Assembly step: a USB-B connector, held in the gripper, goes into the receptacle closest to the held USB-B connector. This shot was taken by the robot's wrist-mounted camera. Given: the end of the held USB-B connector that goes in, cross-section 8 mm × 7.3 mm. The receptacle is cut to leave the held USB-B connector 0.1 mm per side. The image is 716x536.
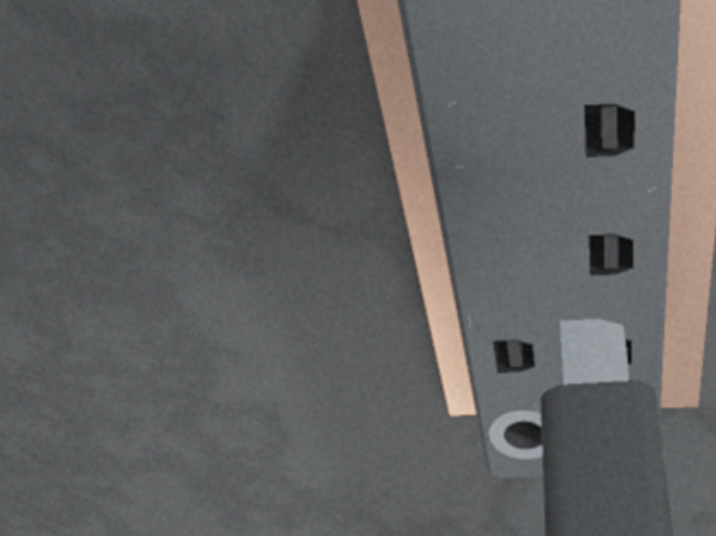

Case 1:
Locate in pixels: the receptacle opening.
[609, 130]

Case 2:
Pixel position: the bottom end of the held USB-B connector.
[592, 342]

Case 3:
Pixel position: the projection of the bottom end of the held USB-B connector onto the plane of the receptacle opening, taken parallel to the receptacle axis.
[585, 123]

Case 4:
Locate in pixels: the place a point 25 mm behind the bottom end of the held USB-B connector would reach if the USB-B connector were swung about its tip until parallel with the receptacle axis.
[597, 508]

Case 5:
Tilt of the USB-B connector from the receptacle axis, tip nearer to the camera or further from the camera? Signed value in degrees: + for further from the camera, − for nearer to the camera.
-4

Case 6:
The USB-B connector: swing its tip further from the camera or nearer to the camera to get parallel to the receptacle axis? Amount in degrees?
further, 4°

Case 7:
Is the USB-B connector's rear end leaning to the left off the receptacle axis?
no

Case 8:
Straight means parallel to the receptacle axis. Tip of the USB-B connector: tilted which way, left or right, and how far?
2° to the left

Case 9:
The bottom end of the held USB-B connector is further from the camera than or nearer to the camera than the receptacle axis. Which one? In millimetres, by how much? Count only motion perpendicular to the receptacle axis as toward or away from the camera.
nearer, 1 mm

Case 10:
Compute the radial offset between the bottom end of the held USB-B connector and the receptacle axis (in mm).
4 mm
